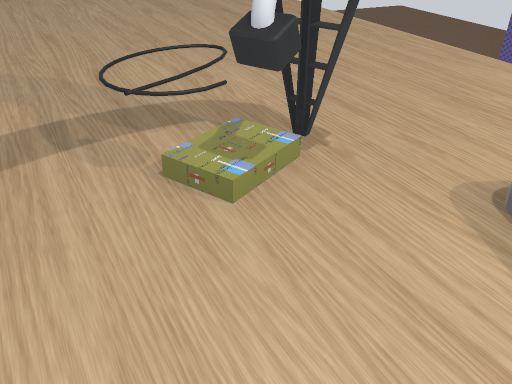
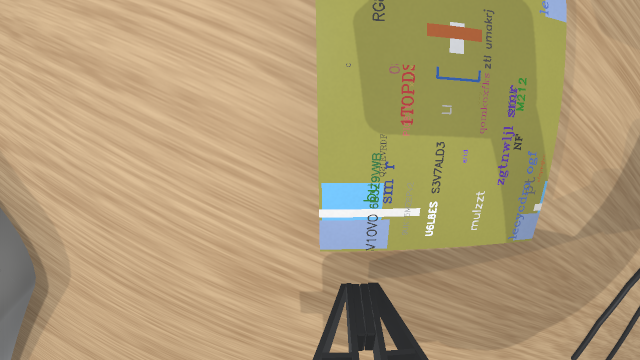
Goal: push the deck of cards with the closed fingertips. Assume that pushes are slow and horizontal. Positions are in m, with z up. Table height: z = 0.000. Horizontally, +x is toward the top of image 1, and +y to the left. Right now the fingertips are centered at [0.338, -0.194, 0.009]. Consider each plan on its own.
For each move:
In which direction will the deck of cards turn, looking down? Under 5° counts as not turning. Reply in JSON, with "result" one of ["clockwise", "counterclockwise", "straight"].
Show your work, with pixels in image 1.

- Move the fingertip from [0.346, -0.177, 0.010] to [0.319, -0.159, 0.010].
Center of mass: [234, 155]
Path: [280, 127] to [258, 140]
Looking along the push, its line passes 0.001 m left of the center of mass.
That leaves almost no lever to turn it.
Answer: {"result": "straight"}

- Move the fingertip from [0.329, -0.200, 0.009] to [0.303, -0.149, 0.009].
Center of mass: [234, 155]
Path: [309, 137] to [245, 150]
Looking along the push, its line passes 0.004 m right of the center of mass.
That leaves almost no lever to turn it.
Answer: {"result": "straight"}

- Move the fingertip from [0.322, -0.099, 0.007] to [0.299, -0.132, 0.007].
Center of mass: [234, 155]
Path: [182, 140] to [222, 153]
Looking along the push, its line passes 0.001 m right of the center of mass.
That leaves almost no lever to turn it.
Answer: {"result": "straight"}
